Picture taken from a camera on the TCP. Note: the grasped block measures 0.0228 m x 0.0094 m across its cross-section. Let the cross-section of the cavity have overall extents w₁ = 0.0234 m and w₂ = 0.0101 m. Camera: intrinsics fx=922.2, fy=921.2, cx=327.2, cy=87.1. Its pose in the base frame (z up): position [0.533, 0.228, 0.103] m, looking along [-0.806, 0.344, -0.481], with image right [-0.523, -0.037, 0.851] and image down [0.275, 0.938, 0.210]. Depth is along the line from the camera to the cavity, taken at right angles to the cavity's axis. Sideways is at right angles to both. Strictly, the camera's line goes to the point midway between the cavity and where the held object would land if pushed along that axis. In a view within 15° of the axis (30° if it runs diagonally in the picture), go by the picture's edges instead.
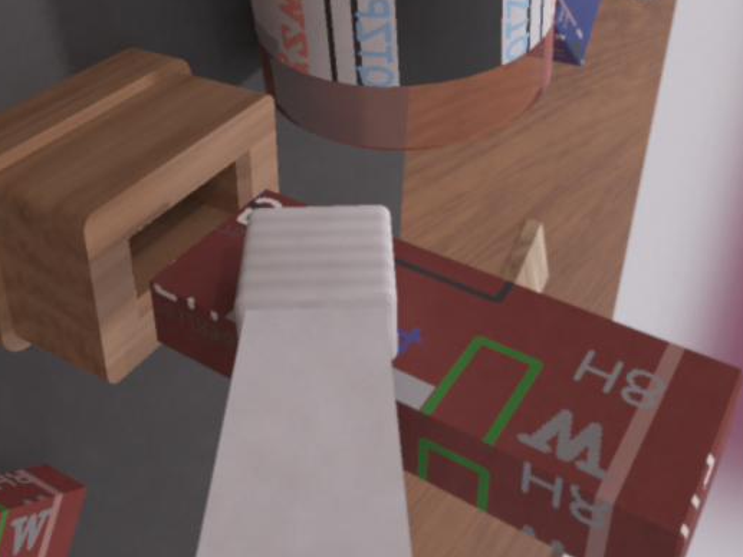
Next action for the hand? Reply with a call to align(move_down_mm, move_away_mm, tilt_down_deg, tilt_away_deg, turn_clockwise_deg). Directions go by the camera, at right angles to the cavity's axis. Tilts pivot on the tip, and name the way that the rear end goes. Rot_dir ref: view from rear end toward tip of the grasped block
align(-3.1, 8.0, -3, 1, 2)

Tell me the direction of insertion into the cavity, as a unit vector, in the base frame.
[0.00, 0.00, -1.00]

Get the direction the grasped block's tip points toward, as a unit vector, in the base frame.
[-0.04, -0.03, -1.00]

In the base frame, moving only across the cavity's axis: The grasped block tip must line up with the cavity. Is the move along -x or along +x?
-x

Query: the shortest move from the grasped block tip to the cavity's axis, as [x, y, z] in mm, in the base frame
[-8.3, 2.3, 0.0]

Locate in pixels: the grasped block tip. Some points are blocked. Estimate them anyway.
(211, 259)

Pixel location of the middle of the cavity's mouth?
(197, 229)

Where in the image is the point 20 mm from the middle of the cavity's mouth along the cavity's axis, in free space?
(316, 272)

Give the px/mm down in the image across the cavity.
7.1

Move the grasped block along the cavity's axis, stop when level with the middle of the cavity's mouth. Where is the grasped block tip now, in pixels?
(157, 239)

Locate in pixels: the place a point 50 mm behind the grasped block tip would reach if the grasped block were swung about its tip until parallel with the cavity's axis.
(594, 404)
